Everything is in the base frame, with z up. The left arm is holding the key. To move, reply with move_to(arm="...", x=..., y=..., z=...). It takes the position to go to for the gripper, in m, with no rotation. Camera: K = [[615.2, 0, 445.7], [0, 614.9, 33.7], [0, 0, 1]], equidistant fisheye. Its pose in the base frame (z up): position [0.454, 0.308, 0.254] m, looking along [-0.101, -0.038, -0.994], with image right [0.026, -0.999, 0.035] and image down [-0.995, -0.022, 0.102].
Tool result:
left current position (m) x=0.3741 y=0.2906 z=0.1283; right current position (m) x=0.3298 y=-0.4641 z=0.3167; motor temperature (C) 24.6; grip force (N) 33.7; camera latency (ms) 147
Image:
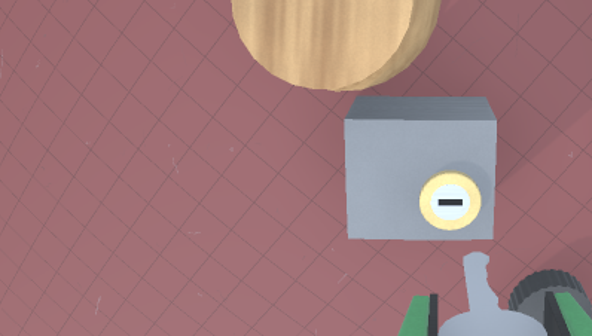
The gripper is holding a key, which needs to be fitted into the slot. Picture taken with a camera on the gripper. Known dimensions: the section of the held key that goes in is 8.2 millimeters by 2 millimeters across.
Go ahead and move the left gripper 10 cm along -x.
move_to(arm="left", x=0.2741, y=0.2906, z=0.1283)
